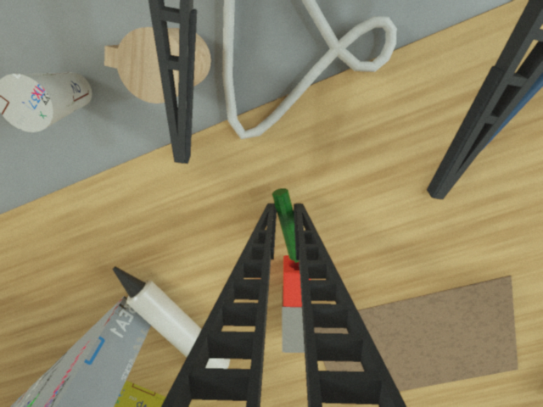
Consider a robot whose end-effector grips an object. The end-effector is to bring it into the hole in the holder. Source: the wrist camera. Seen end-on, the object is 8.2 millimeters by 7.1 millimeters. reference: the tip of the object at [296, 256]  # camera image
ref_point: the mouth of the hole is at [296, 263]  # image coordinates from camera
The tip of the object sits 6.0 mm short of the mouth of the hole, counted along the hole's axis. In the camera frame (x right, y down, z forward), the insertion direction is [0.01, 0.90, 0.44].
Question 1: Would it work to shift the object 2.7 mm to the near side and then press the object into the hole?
No. That move goes the wrong way. Swing the object's rear end 13° right, pivoting on its leading end. Shift the object 2.7 mm to the far side. Then guide it straight in.
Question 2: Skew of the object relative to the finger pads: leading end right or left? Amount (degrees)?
right, 13°
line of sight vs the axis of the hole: 55°
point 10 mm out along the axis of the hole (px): [297, 245]
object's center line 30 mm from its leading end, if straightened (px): [298, 196]
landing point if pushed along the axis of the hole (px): [296, 267]
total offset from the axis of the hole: 2.7 mm
